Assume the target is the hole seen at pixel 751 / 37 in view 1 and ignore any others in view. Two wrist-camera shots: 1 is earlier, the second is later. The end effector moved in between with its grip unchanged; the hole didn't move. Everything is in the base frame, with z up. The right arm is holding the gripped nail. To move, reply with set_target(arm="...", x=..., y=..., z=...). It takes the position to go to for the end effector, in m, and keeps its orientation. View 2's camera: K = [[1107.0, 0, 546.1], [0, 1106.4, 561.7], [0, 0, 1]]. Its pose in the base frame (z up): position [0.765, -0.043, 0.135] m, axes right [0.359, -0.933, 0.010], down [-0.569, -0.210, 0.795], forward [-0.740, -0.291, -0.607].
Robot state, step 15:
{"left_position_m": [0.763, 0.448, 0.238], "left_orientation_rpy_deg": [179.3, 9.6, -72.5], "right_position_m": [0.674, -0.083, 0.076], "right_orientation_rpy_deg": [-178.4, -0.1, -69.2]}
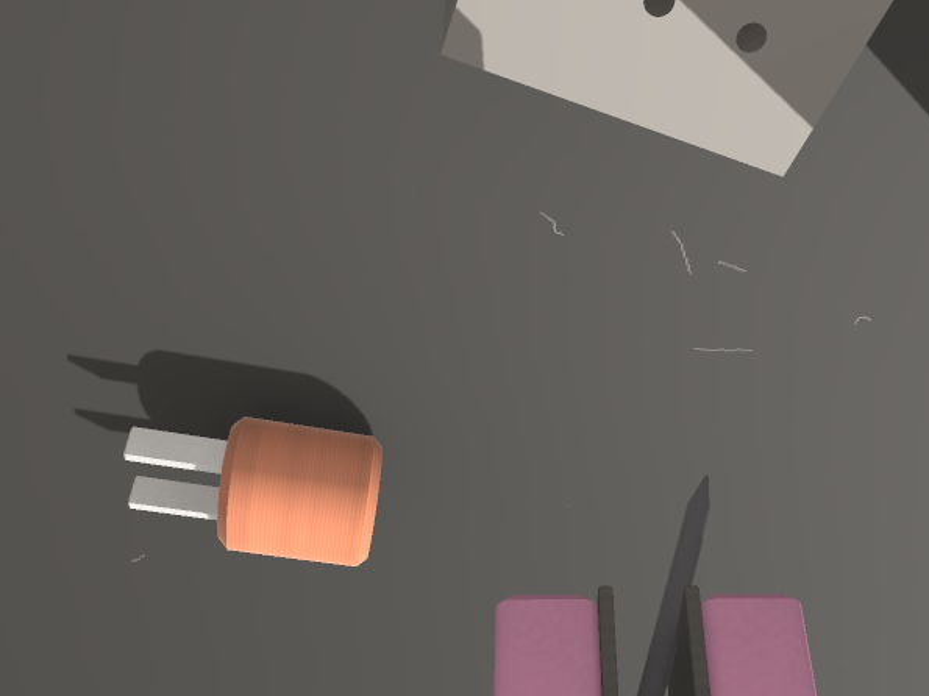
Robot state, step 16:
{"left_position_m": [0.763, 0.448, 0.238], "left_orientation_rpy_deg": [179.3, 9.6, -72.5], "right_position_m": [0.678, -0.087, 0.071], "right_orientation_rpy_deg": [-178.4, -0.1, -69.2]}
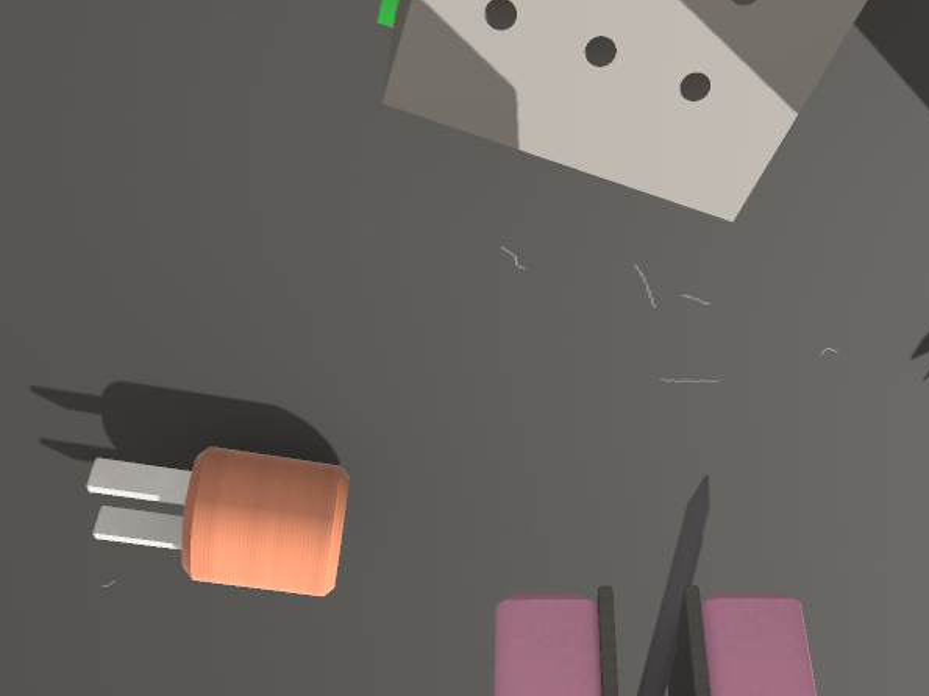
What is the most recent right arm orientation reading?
[-178.4, -0.1, -69.2]
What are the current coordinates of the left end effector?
[0.763, 0.448, 0.238]
